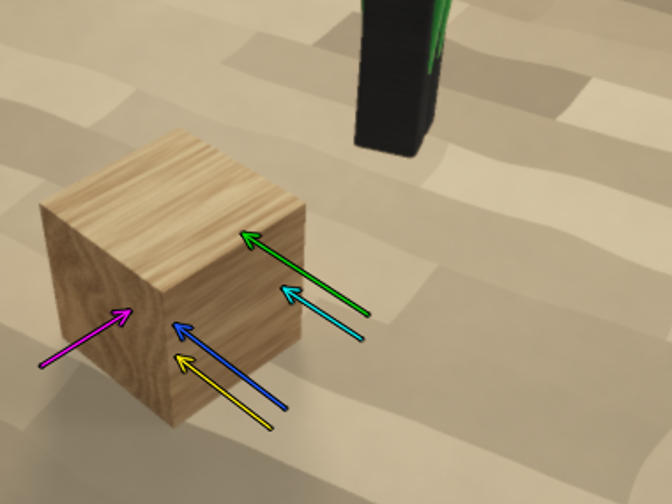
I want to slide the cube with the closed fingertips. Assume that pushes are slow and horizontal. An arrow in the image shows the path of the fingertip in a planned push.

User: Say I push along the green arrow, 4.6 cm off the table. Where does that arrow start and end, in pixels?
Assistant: From [367, 314] to [243, 234]

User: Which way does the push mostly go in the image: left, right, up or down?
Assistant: left

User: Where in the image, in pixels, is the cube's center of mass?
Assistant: [176, 274]

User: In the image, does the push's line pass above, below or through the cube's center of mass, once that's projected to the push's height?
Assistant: Above it

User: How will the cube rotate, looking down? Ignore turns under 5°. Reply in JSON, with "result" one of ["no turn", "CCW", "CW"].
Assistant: {"result": "CCW"}
